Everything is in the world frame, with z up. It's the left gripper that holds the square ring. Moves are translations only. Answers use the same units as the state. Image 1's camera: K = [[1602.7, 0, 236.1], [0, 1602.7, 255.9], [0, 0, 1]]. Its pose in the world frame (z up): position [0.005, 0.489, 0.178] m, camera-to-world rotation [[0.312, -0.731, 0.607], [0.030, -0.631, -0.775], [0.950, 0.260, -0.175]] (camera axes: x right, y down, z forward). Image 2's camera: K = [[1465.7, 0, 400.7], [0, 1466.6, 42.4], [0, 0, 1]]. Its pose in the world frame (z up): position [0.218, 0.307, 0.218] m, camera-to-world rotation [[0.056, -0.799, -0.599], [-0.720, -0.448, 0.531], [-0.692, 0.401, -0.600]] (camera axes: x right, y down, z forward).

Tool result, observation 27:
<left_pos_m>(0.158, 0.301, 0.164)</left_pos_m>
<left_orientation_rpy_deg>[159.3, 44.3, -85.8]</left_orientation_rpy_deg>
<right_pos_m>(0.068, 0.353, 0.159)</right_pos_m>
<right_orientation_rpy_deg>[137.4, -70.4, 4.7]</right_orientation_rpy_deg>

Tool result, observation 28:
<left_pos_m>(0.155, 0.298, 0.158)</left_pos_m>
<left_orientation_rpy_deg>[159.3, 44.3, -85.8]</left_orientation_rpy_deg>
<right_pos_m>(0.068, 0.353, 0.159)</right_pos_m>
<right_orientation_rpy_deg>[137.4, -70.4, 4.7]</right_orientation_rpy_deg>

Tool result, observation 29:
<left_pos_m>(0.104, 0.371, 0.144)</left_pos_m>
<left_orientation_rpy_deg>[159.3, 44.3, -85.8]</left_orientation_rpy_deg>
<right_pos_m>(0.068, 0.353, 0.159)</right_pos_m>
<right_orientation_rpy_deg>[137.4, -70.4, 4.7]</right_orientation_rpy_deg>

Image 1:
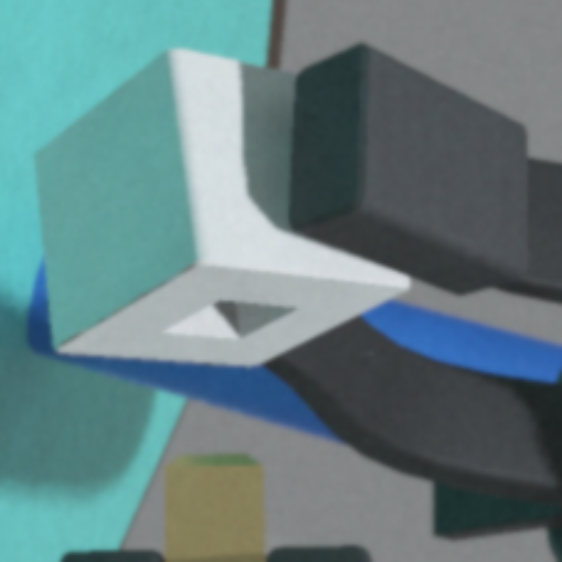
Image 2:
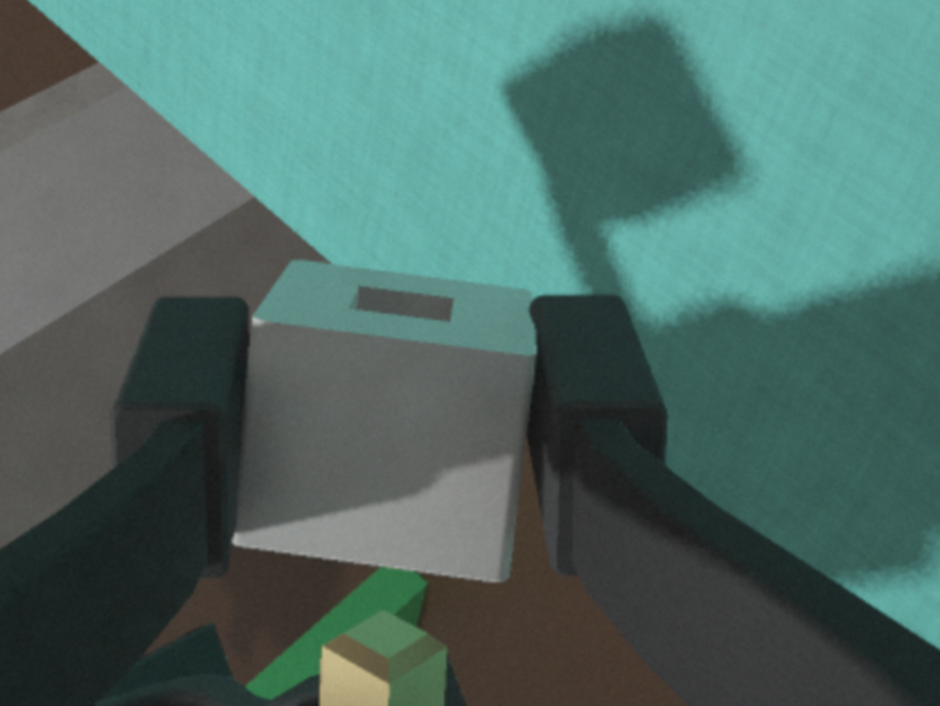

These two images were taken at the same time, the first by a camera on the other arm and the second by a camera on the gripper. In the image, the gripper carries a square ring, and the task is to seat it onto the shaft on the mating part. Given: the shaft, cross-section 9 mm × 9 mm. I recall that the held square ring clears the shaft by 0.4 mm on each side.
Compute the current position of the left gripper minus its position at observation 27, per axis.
(-0.054, 0.070, -0.020)
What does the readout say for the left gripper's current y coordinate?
0.371 m
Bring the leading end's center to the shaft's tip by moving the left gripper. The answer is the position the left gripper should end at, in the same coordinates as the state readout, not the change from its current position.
(0.091, 0.367, 0.147)
